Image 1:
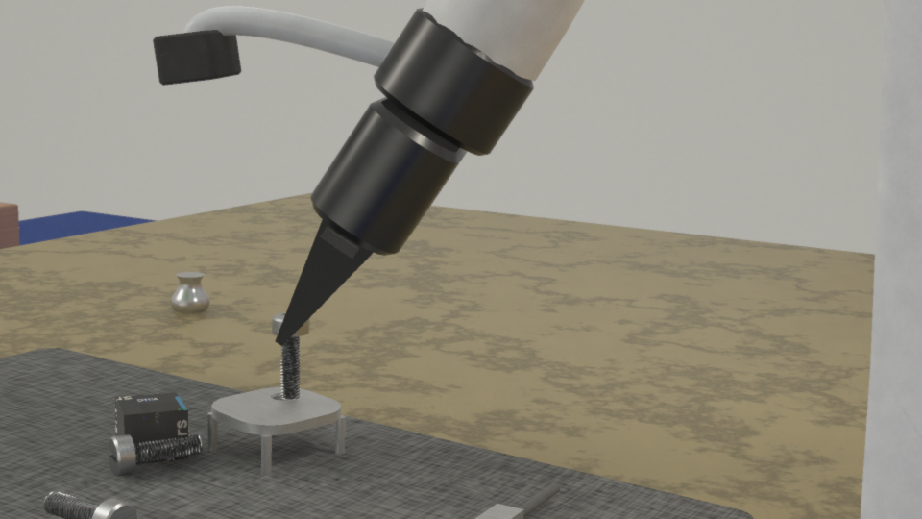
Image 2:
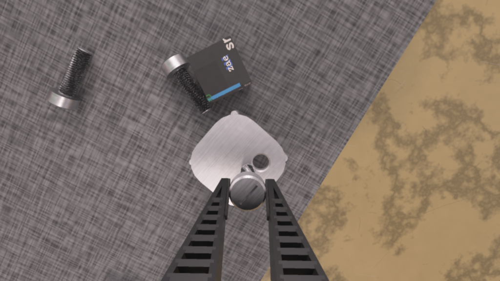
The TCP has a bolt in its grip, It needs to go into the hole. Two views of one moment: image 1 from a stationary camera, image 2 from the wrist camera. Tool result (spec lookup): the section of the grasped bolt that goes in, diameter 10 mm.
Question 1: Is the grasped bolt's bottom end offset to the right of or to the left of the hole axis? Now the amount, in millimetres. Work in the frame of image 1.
right, 3.5 mm

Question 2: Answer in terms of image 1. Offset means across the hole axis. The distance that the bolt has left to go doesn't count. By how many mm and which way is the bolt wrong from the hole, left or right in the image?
3.5 mm right

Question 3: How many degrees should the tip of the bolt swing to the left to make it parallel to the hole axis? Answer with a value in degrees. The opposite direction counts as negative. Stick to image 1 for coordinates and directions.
+0.2

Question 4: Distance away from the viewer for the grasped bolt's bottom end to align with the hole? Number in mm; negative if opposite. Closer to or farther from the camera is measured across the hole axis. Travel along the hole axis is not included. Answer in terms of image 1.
+9.6

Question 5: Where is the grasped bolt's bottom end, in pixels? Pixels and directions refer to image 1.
(290, 397)

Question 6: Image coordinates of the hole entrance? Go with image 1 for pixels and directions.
(283, 396)

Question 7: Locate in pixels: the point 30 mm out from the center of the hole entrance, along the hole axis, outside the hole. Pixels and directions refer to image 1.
(284, 340)

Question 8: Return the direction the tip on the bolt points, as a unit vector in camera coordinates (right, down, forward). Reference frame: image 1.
[-0.03, 0.98, 0.18]

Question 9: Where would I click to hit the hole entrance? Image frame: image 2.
(260, 162)

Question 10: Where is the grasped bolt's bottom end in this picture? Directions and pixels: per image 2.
(248, 170)

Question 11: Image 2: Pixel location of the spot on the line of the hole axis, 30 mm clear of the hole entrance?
(263, 175)

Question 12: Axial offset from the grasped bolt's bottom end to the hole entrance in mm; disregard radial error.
2.1 mm

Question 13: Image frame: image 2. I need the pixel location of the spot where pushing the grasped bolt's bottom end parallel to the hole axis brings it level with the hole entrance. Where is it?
(248, 170)

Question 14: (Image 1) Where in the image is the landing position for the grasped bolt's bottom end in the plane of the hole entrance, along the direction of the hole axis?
(290, 401)

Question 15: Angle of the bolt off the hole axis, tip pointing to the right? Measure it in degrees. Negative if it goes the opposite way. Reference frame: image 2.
-0.1
